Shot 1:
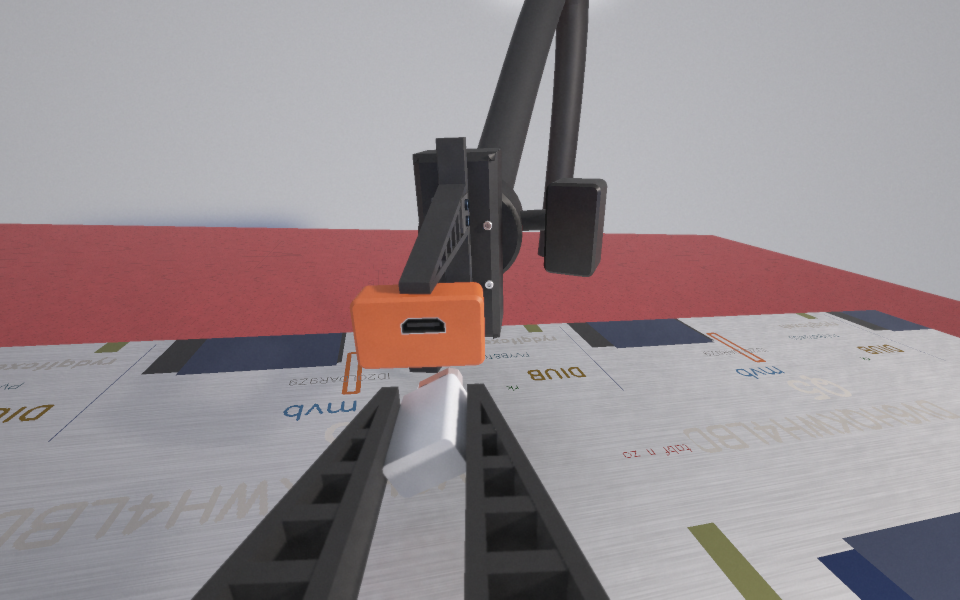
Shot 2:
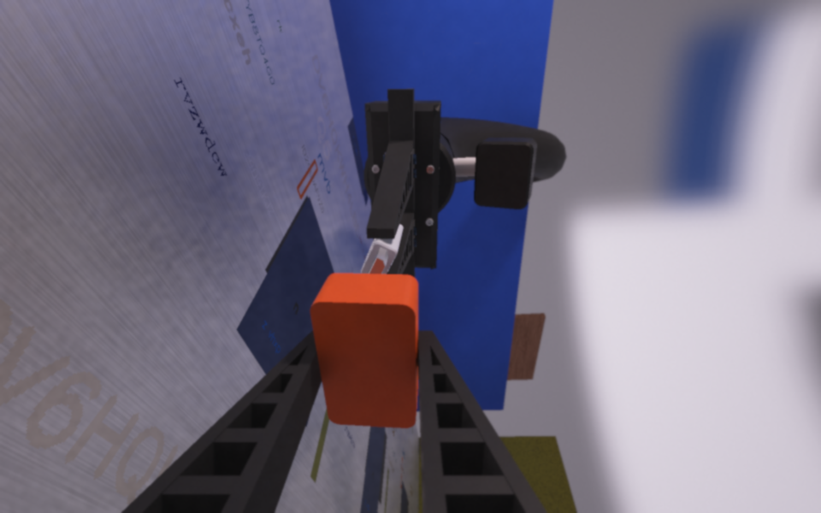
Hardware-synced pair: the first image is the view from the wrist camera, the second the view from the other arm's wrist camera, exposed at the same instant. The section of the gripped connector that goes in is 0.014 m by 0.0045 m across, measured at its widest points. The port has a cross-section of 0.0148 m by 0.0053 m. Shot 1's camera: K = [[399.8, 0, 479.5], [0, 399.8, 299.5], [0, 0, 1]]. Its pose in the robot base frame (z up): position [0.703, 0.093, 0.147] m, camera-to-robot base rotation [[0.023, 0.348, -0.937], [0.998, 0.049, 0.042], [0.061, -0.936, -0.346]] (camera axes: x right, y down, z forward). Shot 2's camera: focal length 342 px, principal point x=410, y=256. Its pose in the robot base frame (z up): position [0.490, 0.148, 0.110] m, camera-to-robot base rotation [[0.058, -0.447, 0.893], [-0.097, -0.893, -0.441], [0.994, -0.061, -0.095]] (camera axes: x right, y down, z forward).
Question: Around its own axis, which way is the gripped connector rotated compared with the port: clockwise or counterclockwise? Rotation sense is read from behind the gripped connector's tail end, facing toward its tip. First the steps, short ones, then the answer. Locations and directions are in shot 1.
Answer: Across its tip, its midline runs from x=417, y=390 to x=458, y=369
Matched to the port, that would run from x=414, y=380 to x=461, y=379
So it's rolled about 27° counterclockwise
Answer: counterclockwise
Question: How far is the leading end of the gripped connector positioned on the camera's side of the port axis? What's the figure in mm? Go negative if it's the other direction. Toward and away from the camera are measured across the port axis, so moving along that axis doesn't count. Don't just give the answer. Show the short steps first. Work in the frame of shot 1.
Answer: Shot 1: tip at x=438, y=380, port at x=423, y=325
Shot 2: tip at x=374, y=274, port at x=386, y=330
Let g be the gap along the axis, d the offset away from shot 1's camera, and s the offset to the right in shot 1
s ≈ 8.1 mm
In shot 1 it looks 14.3 mm out along the axis: 0.41 g + 0.91 d - 0.06 s = 14.3
In shot 2 it looks 19.0 mm out along the axis: 0.64 g - 0.34 d + 0.69 s = 19.0
Solving: g = 23.9 mm, d = 5.5 mm
Answer: -5.5
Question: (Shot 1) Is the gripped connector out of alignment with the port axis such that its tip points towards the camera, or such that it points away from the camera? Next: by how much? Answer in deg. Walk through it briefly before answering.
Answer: If it were straight, the gripped connector would be seen about 31° from end-on
It's seen about 31° from end-on
Its tail end leans 31 - 31 = 0°
Answer: 0 degrees
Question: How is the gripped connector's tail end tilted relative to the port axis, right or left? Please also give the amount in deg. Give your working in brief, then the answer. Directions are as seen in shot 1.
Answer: Tip at x=438, y=380
30 mm back along its center line: x=428, y=450
If it were straight, that would be at x=428, y=450
The difference has a component of 0.0 px left
At about 4.46 px/mm, that's 0.0 / 4.46 = 0.0 mm
Its tail end leans asin(0.0 / 30) = 0° that way
Answer: 0 degrees
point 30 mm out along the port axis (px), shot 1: x=411, y=369
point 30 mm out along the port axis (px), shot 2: x=396, y=281
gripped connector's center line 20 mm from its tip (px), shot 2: x=382, y=251
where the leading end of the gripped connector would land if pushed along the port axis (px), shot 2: x=362, y=312
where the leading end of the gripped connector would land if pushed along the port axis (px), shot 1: x=443, y=344
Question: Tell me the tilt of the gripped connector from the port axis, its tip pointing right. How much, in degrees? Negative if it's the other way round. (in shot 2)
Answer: 0
